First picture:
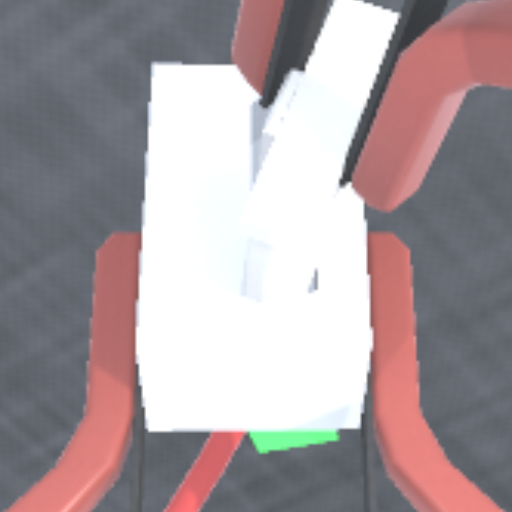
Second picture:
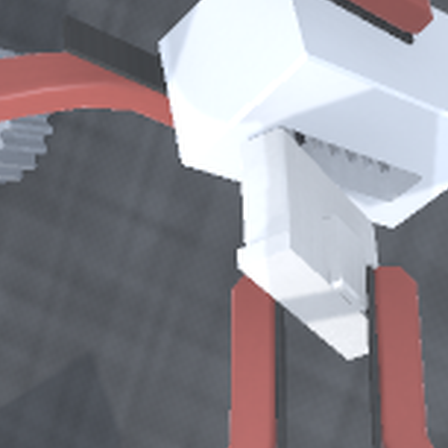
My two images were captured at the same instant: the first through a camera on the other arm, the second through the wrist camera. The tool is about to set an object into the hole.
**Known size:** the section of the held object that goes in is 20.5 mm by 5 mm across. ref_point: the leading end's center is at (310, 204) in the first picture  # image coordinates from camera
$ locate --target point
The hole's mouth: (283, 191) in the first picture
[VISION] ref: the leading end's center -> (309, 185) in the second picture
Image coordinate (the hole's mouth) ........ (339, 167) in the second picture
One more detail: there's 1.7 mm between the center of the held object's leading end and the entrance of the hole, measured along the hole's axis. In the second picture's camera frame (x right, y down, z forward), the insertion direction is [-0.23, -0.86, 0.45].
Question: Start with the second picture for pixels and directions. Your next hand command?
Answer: Swing the object's rear end 7 degrees to the right and 5 degrees away from the viewer, pivoting on its leading end. Roll it 20 degrees anticlockwise, as seen from its rear end. Shift the object 3.5 mm to the right and 0.7 mm away from the viewer. Then guide it straight in.

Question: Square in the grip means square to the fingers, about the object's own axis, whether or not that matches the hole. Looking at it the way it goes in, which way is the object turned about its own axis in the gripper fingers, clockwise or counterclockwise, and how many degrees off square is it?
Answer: 27° counterclockwise
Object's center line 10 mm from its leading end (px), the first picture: (319, 145)
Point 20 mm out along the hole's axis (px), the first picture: (288, 34)
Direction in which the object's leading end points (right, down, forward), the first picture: [-0.10, 0.47, 0.88]
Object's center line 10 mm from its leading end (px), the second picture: (317, 266)
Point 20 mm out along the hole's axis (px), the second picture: (383, 334)
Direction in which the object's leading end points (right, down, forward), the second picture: [-0.11, -0.85, 0.52]
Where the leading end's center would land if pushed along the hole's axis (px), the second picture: (306, 171)
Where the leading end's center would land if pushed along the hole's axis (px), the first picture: (309, 216)
